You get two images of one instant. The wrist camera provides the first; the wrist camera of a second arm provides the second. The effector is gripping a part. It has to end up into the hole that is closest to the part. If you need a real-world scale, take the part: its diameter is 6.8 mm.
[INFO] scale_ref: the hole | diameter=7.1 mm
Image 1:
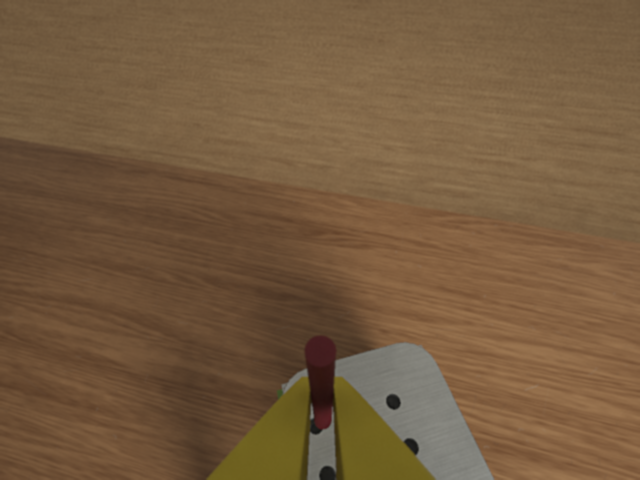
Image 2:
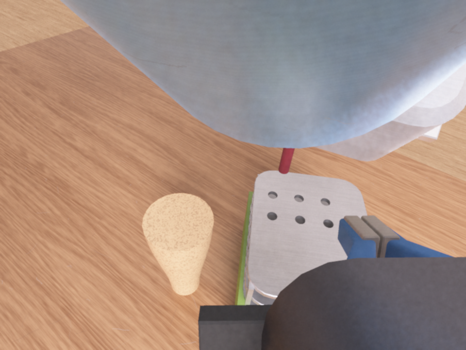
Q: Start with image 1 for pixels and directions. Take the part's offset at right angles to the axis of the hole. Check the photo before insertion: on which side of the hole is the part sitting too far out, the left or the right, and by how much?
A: The right, 3.2 mm
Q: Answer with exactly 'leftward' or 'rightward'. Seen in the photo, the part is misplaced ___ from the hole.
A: rightward
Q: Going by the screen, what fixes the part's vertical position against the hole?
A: Bring it higher
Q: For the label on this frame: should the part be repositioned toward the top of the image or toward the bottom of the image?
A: Top
